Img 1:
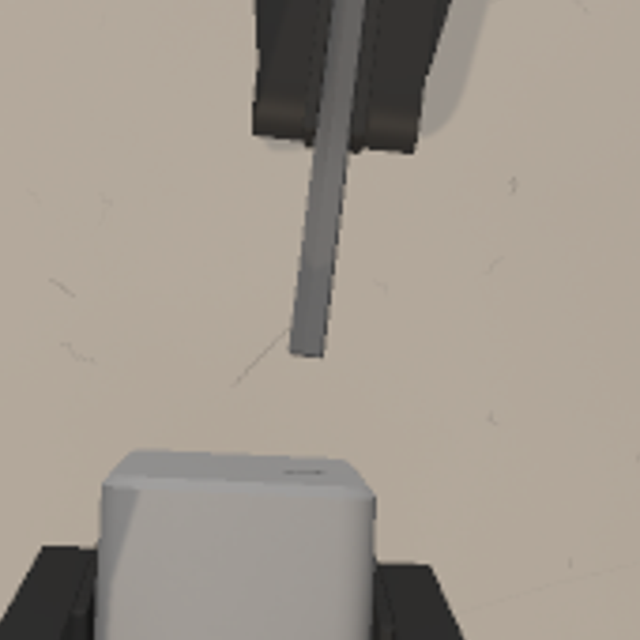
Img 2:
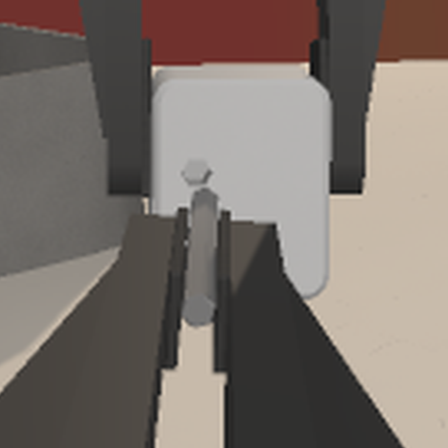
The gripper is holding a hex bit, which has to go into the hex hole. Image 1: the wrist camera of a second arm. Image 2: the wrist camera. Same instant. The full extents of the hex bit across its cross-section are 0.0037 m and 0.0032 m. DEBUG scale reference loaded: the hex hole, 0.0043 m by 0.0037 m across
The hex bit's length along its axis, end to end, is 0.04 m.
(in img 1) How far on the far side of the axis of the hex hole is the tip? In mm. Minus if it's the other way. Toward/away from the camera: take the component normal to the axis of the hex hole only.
1.2

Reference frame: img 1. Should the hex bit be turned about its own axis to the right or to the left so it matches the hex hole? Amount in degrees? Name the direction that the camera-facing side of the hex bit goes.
Unclear from this view: somewhere between 23.0° left and 6.0° right. A closer look or another angle would help.

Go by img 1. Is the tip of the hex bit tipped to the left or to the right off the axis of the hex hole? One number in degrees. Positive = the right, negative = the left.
-4.9

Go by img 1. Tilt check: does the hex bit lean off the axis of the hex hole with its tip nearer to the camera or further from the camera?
nearer

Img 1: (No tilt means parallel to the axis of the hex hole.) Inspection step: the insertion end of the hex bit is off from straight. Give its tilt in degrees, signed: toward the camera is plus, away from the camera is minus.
3.5°

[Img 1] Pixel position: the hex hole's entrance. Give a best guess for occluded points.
[304, 472]

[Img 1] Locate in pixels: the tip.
[305, 356]

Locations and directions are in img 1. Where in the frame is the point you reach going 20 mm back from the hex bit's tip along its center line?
[331, 152]

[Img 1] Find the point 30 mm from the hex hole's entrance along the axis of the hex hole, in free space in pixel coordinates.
[317, 156]

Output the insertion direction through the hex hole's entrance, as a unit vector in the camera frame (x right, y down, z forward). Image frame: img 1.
[-0.04, 1.00, -0.06]

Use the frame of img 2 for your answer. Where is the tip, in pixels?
[204, 200]

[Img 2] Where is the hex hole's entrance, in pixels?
[196, 173]

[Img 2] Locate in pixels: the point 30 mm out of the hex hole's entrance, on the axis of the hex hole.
[214, 226]

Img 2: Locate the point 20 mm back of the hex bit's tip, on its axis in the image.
[201, 249]

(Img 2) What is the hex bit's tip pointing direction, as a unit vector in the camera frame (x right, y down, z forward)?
[0.05, -0.08, 1.00]

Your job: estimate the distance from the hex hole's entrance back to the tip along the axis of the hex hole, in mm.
10.9

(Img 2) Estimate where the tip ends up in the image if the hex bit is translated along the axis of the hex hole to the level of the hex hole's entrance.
[198, 182]

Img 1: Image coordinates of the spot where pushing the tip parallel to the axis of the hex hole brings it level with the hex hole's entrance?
[301, 470]

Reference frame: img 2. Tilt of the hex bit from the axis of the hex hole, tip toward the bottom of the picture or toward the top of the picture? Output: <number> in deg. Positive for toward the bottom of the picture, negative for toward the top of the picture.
-3.2

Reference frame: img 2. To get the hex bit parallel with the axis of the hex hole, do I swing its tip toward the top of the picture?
no
